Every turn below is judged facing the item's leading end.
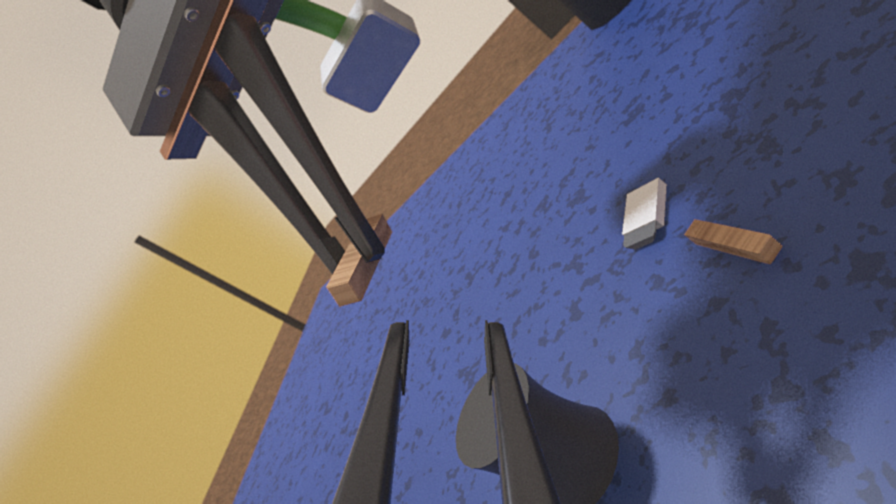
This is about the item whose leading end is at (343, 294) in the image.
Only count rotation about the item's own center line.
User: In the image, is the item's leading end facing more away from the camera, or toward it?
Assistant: Toward
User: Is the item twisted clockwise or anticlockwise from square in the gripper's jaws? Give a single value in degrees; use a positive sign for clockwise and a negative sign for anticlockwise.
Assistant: 31
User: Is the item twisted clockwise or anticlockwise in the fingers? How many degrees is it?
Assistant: Clockwise, 31°
